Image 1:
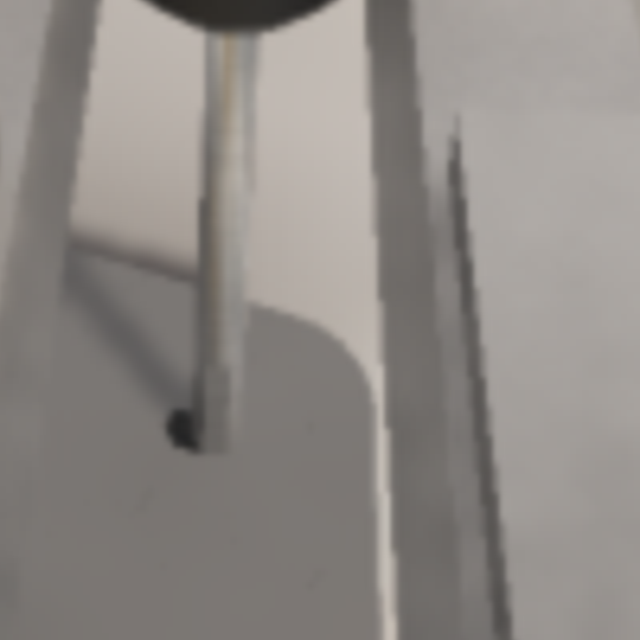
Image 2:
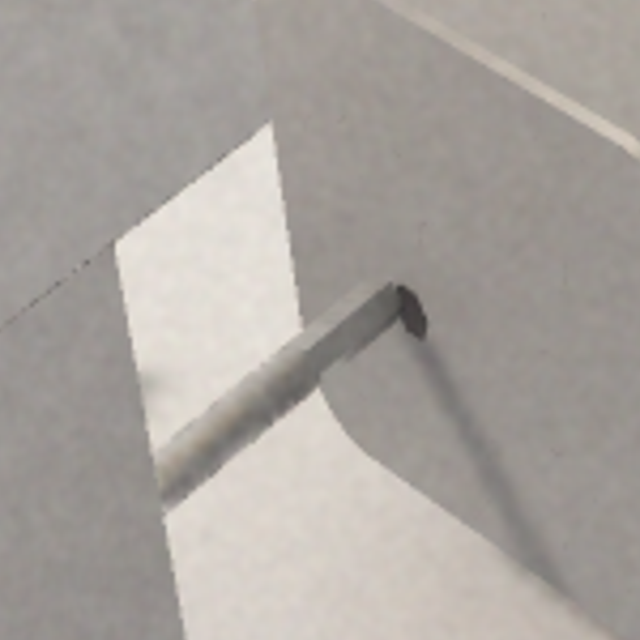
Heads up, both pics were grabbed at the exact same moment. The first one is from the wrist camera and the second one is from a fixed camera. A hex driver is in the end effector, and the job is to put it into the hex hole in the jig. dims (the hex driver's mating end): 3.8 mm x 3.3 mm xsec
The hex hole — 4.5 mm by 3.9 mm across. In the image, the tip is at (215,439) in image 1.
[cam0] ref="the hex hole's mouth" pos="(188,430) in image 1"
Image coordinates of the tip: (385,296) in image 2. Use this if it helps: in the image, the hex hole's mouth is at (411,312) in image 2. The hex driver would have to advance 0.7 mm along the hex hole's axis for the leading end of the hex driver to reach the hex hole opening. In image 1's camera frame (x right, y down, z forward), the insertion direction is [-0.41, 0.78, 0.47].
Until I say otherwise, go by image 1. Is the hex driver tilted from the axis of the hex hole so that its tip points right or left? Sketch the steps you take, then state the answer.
Tip at (215,439)
30 mm back along its center line: (227,153)
If it were straight, that would be at (365,180)
The difference has a component of 132.1 px left
At about 13.66 px/mm, that's 132.1 / 13.66 = 9.7 mm
Its rear end leans asin(9.7 / 30) = 19° that way, so its tip points right
Answer: Right
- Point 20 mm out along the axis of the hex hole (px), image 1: (283,263)
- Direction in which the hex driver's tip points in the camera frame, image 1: [-0.07, 0.86, 0.51]
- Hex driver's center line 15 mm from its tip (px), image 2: (253,405)
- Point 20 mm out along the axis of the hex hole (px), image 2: (166,426)
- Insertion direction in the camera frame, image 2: [0.77, -0.29, 0.58]
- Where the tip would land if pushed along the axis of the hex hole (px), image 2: (393,292)
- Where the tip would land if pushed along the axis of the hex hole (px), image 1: (211,444)
